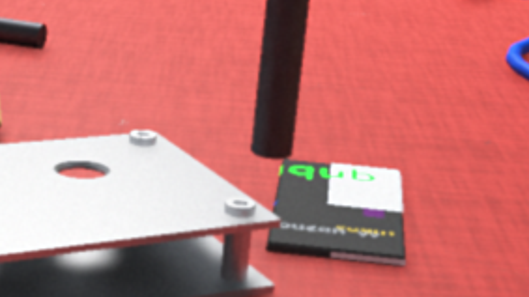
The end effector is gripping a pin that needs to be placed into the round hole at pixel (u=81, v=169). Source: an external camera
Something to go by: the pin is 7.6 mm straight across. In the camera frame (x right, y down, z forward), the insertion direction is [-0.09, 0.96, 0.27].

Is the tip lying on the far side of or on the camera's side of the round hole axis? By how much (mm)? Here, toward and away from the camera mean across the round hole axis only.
Camera's side, 16.8 mm

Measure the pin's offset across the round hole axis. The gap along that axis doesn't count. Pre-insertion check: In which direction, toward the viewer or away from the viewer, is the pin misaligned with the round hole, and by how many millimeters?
Toward the viewer, 16.8 mm

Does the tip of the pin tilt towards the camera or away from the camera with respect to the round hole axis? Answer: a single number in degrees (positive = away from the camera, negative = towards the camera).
3
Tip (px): [271, 151]
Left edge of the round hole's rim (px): [57, 167]
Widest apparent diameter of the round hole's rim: 49 px
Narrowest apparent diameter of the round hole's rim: 16 px
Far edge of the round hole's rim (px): [83, 161]
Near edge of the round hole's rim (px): [79, 177]
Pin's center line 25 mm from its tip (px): [286, 17]
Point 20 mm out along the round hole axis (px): [87, 68]
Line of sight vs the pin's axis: 69 deg

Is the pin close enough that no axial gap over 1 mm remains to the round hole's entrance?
No
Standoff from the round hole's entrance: 11.8 mm
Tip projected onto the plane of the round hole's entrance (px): [265, 213]
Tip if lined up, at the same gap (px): [85, 110]
